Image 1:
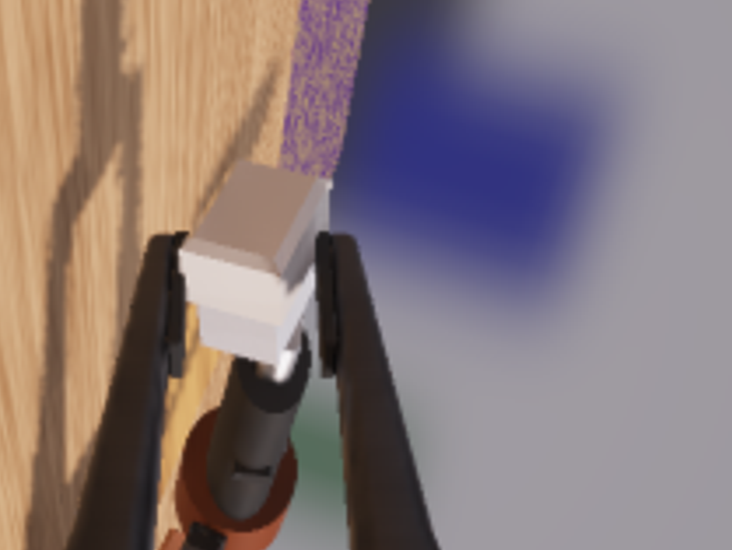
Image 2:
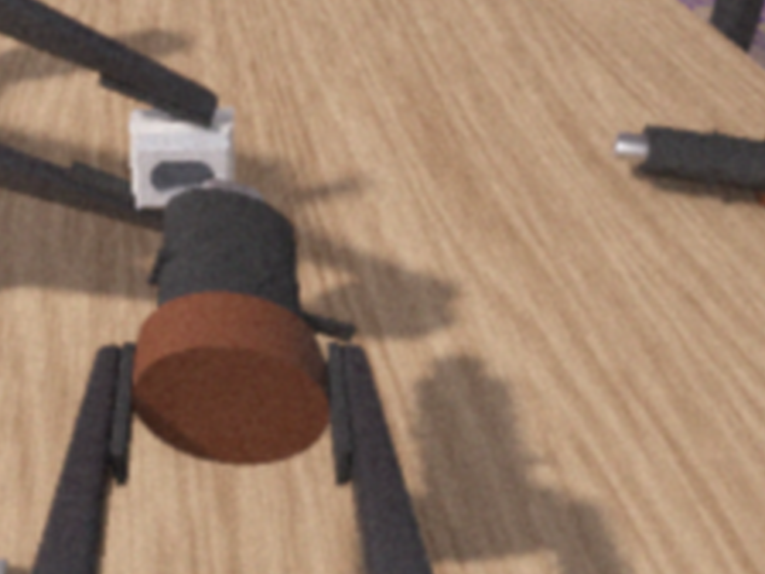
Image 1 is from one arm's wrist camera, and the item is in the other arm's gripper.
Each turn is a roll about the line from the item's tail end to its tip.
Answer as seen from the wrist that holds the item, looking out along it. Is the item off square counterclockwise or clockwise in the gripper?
Clockwise
